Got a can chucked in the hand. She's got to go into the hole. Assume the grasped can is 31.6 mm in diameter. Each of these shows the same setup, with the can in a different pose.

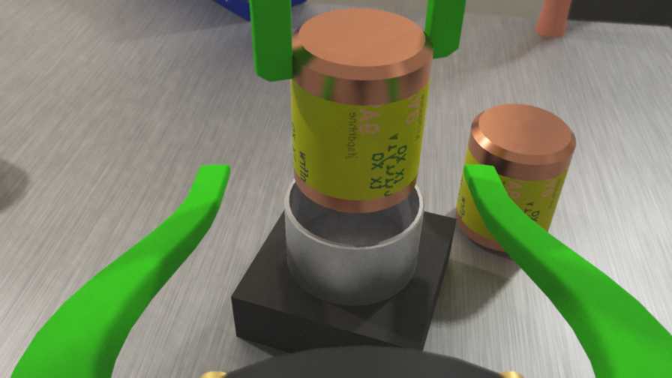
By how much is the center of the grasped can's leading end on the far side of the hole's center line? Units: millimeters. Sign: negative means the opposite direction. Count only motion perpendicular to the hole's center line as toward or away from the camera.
0.0
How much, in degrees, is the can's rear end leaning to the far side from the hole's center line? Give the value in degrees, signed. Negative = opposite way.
0
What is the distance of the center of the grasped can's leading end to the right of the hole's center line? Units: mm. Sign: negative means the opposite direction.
0.0
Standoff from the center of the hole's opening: 7.1 mm

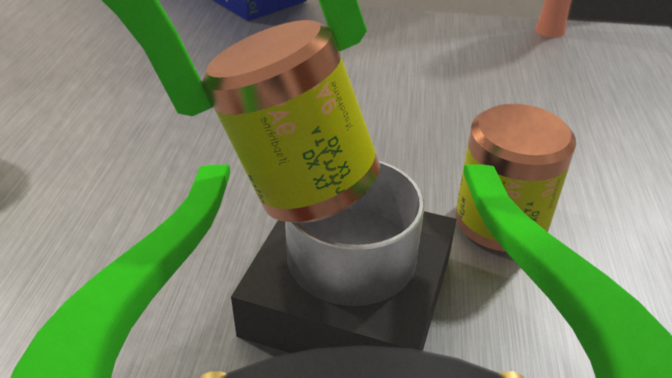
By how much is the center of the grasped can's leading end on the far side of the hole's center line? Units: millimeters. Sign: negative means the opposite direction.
-2.7
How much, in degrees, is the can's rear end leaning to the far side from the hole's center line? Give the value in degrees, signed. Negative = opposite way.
8
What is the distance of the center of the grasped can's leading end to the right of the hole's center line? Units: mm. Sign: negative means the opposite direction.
-8.1
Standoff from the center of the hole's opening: 5.3 mm

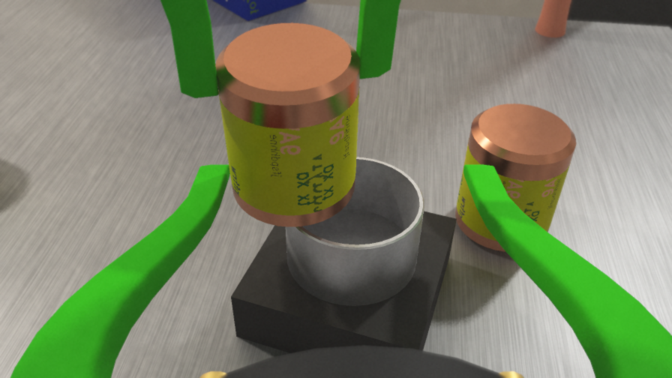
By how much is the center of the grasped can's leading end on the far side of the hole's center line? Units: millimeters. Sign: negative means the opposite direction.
-0.3
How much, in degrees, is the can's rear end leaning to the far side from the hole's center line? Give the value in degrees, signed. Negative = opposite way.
-4
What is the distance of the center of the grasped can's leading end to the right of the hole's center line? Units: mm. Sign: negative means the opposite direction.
-15.8
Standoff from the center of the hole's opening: 3.8 mm

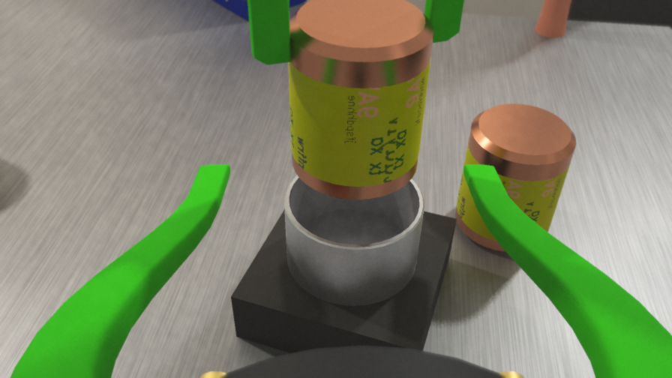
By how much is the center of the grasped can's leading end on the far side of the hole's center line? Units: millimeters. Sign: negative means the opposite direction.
0.2
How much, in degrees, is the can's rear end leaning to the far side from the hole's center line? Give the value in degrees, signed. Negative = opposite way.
0
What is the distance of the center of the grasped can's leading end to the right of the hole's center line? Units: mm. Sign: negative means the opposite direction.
-0.4
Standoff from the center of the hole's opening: 11.1 mm

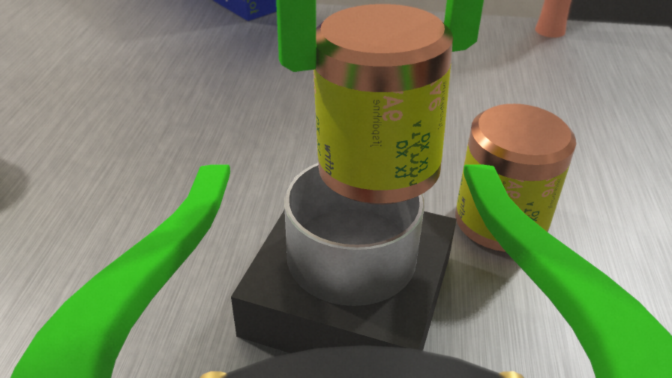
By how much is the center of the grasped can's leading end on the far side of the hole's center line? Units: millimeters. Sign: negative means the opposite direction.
3.1
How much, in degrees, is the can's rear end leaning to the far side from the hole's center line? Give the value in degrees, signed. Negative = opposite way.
3
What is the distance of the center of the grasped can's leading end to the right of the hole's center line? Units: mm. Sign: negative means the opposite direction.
6.1
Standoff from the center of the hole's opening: 7.0 mm

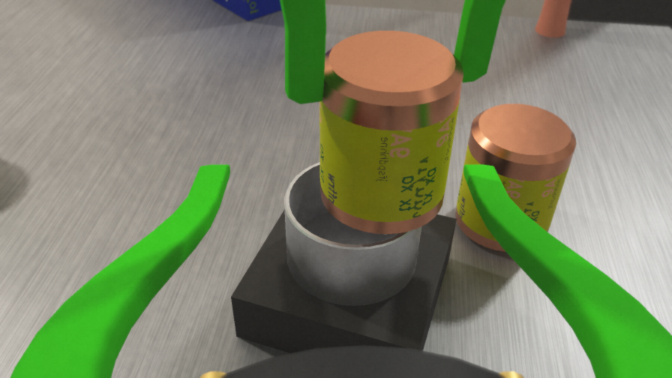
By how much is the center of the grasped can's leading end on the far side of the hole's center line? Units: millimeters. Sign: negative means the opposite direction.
-2.2
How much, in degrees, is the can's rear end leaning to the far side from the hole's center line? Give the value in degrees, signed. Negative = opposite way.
0
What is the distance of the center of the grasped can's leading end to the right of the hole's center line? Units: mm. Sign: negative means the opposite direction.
7.1
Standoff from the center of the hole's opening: 3.0 mm

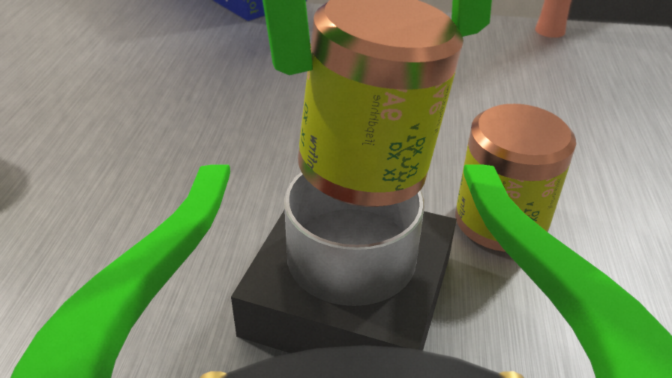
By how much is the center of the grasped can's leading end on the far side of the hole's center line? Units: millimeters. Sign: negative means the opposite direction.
-4.8
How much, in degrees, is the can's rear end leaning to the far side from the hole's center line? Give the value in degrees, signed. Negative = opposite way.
2
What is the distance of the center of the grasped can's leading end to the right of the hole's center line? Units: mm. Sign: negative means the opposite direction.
1.4
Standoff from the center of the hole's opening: 13.1 mm

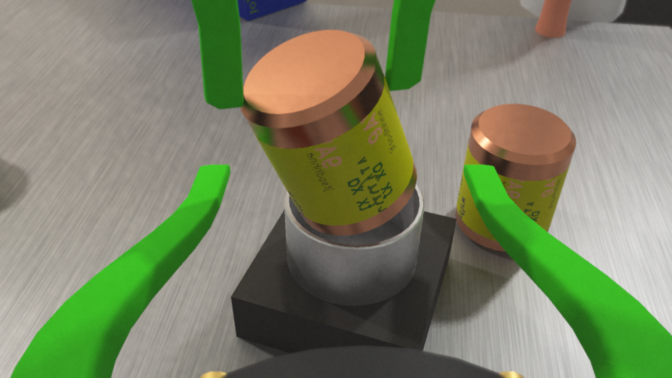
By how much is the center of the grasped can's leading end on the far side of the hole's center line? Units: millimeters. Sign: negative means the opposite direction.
-2.8
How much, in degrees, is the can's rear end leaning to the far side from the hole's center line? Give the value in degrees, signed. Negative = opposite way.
-7
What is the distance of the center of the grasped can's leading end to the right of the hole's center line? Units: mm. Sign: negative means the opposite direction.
1.0
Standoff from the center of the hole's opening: 5.0 mm
